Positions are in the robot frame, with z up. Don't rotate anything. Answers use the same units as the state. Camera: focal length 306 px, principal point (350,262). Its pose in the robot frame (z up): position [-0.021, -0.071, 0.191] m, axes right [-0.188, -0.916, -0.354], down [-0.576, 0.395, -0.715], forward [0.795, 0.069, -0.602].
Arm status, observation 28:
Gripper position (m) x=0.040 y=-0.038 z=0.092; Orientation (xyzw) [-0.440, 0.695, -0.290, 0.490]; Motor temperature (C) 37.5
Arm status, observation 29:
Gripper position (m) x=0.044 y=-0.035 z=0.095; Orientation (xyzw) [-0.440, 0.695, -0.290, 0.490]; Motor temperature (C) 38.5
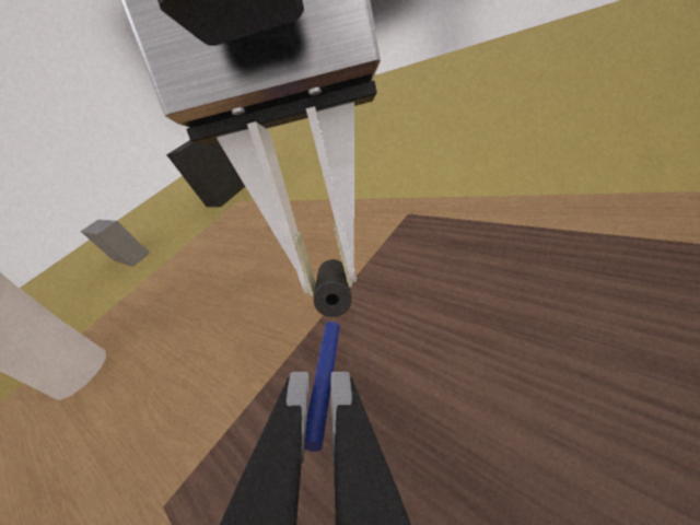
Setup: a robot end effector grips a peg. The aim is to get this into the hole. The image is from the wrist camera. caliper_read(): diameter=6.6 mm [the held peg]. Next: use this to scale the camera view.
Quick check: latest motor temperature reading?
38.5 C
